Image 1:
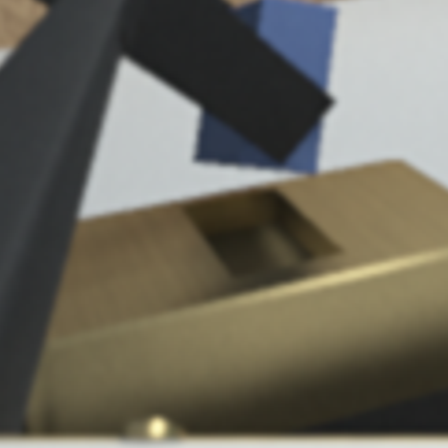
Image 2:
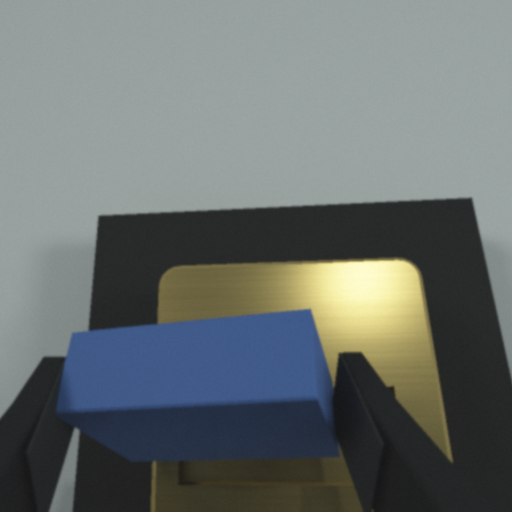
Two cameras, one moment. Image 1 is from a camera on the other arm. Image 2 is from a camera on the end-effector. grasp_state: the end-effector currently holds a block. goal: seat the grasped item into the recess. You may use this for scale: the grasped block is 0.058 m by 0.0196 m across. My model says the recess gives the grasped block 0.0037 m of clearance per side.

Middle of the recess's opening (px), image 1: (256, 227)
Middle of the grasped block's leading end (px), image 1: (250, 168)
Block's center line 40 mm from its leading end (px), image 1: (271, 21)
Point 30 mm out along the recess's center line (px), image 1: (244, 113)
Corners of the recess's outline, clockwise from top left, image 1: (179, 206), (275, 187), (345, 252), (232, 278)
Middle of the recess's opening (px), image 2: (287, 435)
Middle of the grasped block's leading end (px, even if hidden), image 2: (231, 422)
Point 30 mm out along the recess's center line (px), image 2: (292, 436)
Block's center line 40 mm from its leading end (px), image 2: (183, 366)
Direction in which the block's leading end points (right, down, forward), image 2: [0.29, 0.59, 0.75]
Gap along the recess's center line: 11 mm
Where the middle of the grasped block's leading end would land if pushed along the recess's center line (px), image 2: (234, 423)
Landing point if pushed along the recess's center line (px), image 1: (254, 209)
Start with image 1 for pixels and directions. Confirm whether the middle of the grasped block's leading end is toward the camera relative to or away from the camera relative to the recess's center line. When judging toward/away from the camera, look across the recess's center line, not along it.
Away
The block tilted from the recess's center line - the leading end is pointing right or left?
Left
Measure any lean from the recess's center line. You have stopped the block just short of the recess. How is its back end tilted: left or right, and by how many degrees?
Right, 13.7°
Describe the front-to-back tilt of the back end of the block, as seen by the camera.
Leaning away from the camera
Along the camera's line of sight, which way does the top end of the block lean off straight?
Away from the camera
